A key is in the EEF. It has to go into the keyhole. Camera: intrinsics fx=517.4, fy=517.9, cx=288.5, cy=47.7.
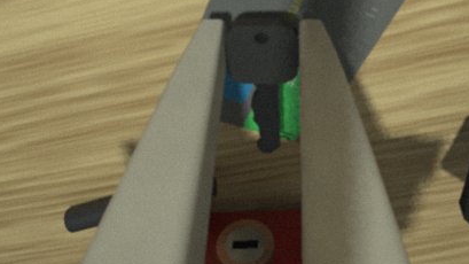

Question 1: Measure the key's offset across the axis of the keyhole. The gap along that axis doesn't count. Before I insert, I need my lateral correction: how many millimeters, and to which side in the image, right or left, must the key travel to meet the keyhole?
9.8 mm, left

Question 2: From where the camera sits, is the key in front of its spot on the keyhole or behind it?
behind
